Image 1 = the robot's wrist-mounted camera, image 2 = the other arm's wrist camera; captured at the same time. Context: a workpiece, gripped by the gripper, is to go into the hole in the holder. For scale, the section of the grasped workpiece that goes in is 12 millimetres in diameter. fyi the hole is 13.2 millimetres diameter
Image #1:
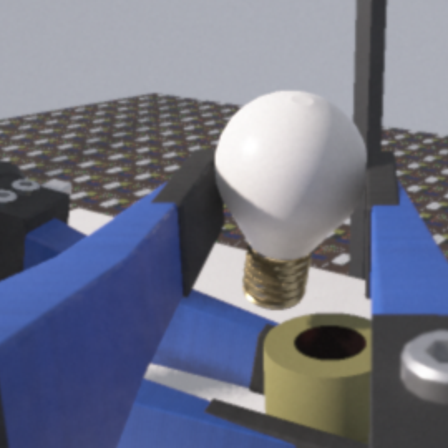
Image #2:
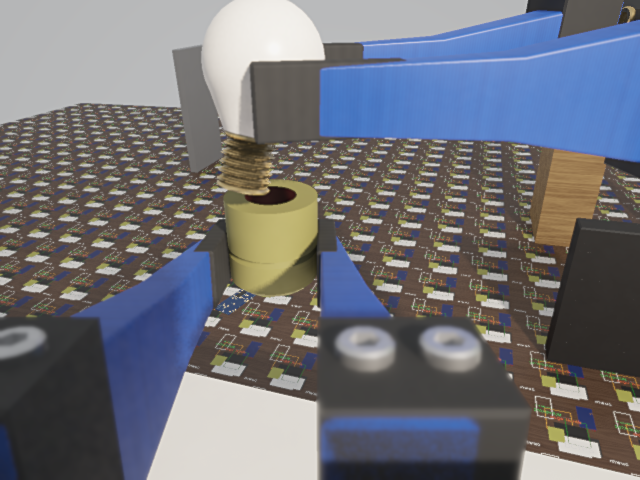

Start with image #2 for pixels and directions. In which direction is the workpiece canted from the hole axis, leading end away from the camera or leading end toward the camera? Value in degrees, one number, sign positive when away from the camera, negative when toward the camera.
-10
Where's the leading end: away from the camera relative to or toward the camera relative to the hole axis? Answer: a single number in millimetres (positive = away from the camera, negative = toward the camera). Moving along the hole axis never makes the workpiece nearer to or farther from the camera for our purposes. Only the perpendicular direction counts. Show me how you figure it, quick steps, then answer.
Image #2: leading end at (242, 188), hole at (270, 195)
Image #1: leading end at (273, 290), hole at (330, 342)
Let g be the gap along the axis, d the offset away from image #2's camera, and s the offset to the right in image #2
s ≈ -6.5 mm
In image #2 it looks 1.8 mm out along the axis: 0.93 g + 0.37 d + 0.01 s = 1.8
In image #1 it looks -10.7 mm across the axis (right is positive): 0.99 d - 0.1 s = -10.7
Solving: g = 6.6 mm, d = -11.5 mm
Final answer: -11.5
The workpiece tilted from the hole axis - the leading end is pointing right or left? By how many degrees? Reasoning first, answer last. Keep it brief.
Leading end at (242, 188)
30 mm back along its center line: (266, 47)
If it were straight, that would be at (231, 43)
The difference has a component of 35.3 px right
At about 5.03 px/mm, that's 35.3 / 5.03 = 7.0 mm
Its rear end leans asin(7.0 / 30) = 13° that way, so its leading end points left
Final answer: Left, 13 degrees
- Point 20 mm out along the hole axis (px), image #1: (331, 238)
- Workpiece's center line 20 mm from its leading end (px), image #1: (287, 201)
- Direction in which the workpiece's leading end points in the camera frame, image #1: [-0.18, 0.83, 0.52]
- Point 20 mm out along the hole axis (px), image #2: (266, 115)
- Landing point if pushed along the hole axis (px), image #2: (244, 214)
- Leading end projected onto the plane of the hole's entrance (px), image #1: (273, 321)
